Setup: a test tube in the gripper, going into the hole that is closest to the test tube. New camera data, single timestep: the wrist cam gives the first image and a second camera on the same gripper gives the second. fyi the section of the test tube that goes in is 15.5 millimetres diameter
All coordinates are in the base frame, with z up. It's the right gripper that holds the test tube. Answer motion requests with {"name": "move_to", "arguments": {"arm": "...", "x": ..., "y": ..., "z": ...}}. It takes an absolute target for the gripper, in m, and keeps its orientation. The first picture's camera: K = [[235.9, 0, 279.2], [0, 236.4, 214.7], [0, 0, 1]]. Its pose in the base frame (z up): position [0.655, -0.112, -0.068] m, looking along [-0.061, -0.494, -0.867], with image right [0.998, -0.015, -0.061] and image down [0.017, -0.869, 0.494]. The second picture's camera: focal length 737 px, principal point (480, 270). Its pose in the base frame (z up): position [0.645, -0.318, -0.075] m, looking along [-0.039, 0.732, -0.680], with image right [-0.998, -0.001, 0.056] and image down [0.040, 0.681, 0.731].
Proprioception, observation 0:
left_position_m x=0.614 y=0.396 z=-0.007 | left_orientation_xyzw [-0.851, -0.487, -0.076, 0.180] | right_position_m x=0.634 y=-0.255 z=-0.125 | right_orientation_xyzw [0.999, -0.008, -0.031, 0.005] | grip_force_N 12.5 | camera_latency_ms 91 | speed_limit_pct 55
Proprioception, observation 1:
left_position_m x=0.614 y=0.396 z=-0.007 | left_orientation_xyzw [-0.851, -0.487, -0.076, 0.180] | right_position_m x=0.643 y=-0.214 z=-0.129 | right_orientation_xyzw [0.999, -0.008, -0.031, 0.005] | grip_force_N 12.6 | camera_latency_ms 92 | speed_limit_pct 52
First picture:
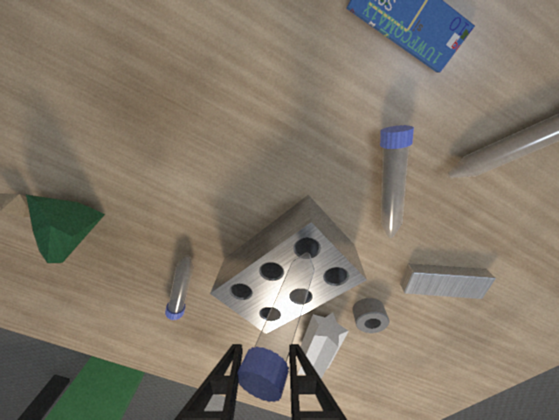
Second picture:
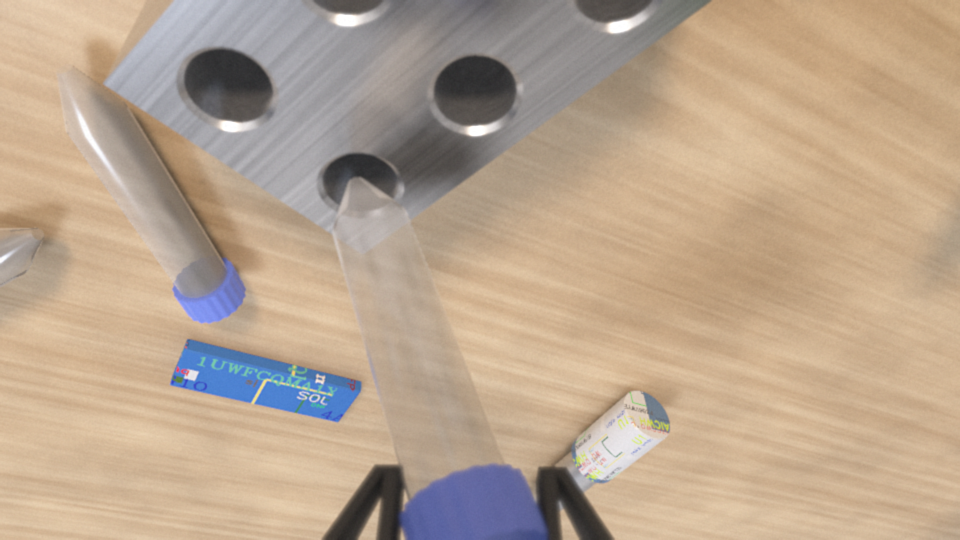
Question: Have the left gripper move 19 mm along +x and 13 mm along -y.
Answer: {"name": "move_to", "arguments": {"arm": "left", "x": 0.633, "y": 0.383, "z": -0.007}}
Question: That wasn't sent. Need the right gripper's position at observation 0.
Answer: x=0.634 y=-0.255 z=-0.125
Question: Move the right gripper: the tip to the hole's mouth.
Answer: {"name": "move_to", "arguments": {"arm": "right", "x": 0.643, "y": -0.211, "z": -0.132}}
